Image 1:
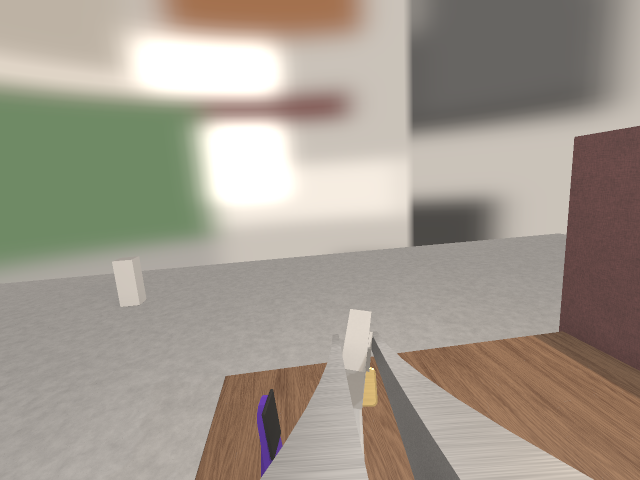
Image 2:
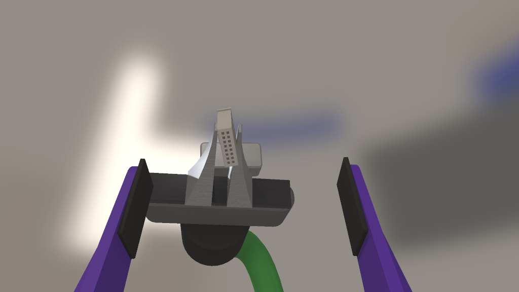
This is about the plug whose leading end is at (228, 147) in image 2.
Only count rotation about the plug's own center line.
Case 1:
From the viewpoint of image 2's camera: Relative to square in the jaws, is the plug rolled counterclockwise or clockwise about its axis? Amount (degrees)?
14° counterclockwise

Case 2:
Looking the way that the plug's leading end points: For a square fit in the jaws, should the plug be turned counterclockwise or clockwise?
Counterclockwise

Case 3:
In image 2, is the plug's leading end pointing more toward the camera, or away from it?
Toward
